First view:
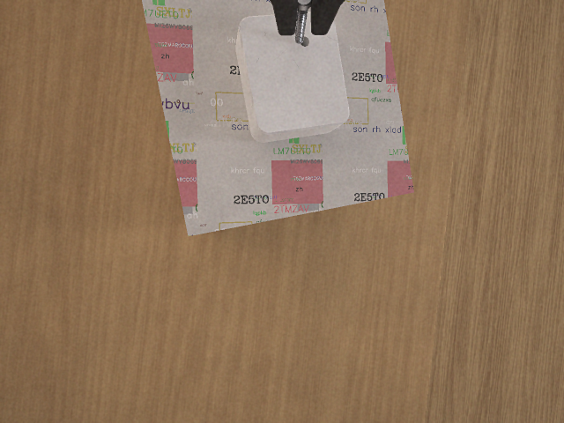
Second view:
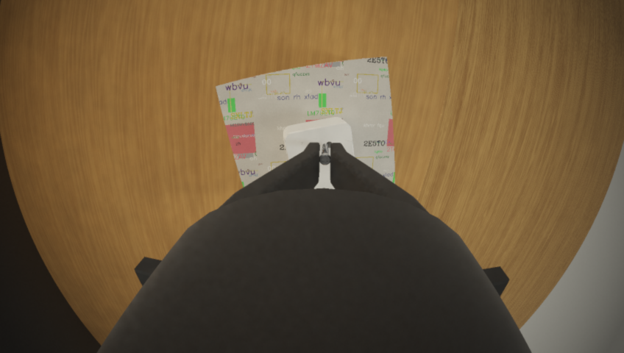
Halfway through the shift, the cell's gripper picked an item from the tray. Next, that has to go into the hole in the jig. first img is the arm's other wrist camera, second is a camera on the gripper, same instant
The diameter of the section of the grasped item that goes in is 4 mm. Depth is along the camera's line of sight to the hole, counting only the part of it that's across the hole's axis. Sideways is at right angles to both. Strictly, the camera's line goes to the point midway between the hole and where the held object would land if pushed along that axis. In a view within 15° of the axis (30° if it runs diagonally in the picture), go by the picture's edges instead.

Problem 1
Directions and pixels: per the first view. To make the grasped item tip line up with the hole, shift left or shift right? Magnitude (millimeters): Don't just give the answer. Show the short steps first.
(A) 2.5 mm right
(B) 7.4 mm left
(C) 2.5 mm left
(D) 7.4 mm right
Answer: Tip at [299, 39], hole at [304, 41]
Gap along the axis ≈ 1.6 mm
Pushed straight in, it lands at [298, 41]
Its miss has a component of 5.6 px left
Scale that way ≈ 2.28 px/mm
Offset = 5.6 / 2.28 = 2.5 mm
Answer: A
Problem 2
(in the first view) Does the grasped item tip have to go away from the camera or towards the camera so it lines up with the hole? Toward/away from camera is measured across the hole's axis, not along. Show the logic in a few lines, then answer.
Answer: The first view: tip at [299, 39], hole at [304, 41]
The second view: tip at [325, 146], hole at [329, 144]
Let g be the gap along the axis, d the offset away from the first view's camera, and s the offset to the right in the first view
s ≈ -2.5 mm
In the first view it looks -0.7 mm out along the axis: 0.49 g + 0.87 d + 0.01 s = -0.7
In the second view it looks -0.8 mm out along the axis: 0.35 g - 0.43 d + 0.83 s = -0.8
Solving: g = 1.6 mm, d = -1.7 mm
Answer: away
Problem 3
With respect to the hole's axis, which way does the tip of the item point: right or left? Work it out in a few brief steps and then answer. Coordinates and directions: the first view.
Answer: Tip at [299, 39]
20 mm back along its center line: [302, 12]
If it were straight, that would be at [312, 14]
The difference has a component of 9.9 px left
At about 2.68 px/mm, that's 9.9 / 2.68 = 3.7 mm
Its tail end leans asin(3.7 / 20) = 11° that way, so its tip points right
Answer: right
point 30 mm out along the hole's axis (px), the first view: [326, 2]
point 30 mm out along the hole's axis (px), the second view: [340, 161]
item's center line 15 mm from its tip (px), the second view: [325, 152]
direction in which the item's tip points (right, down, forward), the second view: [0.05, -0.38, 0.93]
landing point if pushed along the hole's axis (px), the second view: [324, 145]
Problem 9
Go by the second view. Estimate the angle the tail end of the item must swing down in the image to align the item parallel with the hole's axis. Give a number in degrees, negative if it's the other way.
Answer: 2
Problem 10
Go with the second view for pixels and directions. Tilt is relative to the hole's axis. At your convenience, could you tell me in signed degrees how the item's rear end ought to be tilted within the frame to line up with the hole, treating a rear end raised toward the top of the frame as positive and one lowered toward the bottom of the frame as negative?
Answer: -2°
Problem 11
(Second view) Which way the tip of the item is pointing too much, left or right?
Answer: It points too much to the right.
